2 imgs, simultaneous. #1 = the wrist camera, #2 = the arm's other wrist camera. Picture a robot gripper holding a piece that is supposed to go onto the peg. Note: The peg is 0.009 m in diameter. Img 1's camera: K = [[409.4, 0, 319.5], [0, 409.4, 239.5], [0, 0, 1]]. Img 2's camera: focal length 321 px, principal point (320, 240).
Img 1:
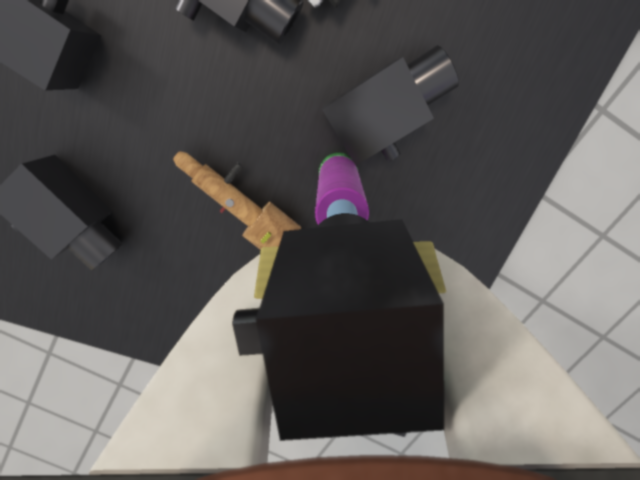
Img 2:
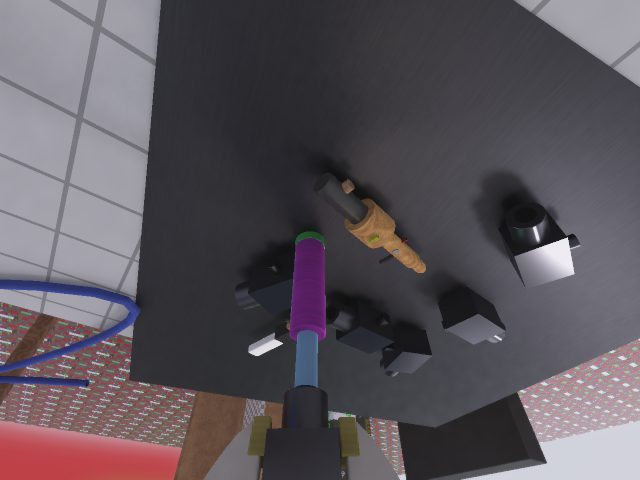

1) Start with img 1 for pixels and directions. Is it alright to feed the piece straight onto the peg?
Yes. It's lined up and straight, so guide it straight on.
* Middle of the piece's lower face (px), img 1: (344, 246)
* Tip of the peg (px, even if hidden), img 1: (344, 242)
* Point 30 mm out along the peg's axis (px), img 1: (350, 306)
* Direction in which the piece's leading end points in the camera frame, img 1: [0.03, -0.37, 0.93]
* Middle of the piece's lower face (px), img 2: (305, 395)
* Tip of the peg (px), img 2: (305, 389)
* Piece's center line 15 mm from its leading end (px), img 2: (304, 439)
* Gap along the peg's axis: 2 mm
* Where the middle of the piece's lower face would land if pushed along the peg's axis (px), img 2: (305, 389)
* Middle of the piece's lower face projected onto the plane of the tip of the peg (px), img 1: (344, 242)
